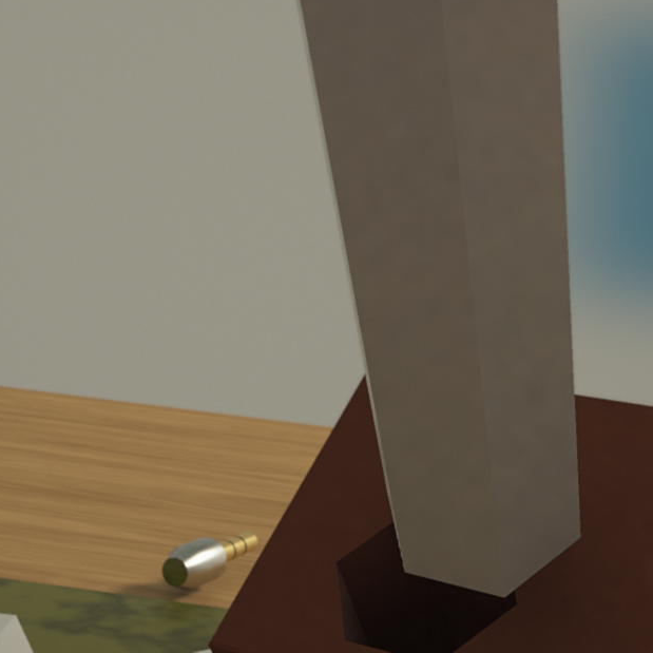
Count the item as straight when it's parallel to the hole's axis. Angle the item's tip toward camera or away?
toward
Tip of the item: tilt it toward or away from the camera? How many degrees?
Toward, 4.8°
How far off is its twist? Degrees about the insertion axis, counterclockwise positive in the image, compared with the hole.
+3.0
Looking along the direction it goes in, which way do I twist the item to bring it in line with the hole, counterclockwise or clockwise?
Twist it 3.0° clockwise.
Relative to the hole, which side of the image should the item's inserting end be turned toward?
Right
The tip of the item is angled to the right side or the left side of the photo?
It is angled to the left side.
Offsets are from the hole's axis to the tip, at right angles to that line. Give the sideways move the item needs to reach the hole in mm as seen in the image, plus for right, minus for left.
-10.4 mm
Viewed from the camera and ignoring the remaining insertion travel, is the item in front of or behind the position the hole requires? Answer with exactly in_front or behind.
in_front
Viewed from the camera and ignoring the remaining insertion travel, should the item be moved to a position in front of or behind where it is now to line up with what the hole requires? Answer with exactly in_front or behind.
behind
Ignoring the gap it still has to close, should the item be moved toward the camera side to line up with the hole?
No
